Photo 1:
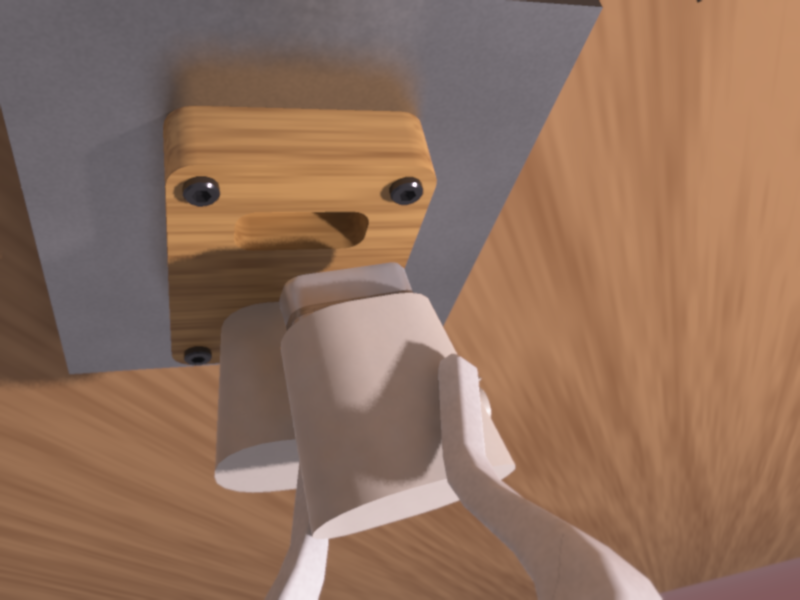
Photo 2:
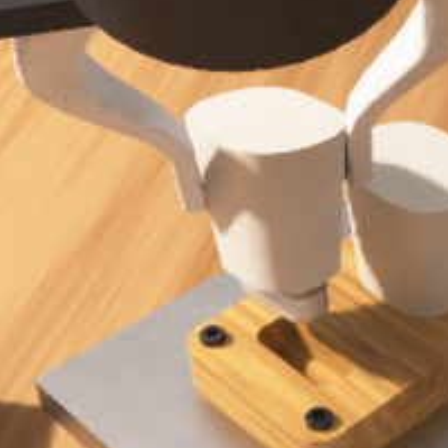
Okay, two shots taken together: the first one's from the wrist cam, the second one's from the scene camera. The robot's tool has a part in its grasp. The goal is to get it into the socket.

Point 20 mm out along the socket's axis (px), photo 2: (299, 279)

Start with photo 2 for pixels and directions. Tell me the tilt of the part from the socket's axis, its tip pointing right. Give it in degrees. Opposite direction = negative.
1

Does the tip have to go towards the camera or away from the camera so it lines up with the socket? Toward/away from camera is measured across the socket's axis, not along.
Towards

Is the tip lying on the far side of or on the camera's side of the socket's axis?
Far side
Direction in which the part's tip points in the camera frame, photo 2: [0.03, 0.80, 0.59]
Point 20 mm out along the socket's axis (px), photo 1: (317, 325)
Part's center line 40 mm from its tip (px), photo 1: (415, 501)
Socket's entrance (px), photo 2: (305, 350)
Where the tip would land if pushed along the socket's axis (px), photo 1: (331, 231)
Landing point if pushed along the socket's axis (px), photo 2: (288, 338)
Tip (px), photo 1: (341, 281)

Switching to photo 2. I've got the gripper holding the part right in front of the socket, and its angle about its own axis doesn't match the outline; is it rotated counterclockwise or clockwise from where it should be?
It's rotated 4° clockwise from where it should be.

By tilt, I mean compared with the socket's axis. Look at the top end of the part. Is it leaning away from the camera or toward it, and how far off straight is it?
Away from the camera, 11 degrees
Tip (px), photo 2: (285, 299)
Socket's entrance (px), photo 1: (302, 231)
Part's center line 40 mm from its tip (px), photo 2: (264, 119)
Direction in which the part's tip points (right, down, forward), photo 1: [-0.32, -0.87, 0.38]

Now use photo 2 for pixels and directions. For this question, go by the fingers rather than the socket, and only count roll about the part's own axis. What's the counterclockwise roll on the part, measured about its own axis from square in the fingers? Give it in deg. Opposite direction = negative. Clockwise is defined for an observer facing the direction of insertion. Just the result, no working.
30
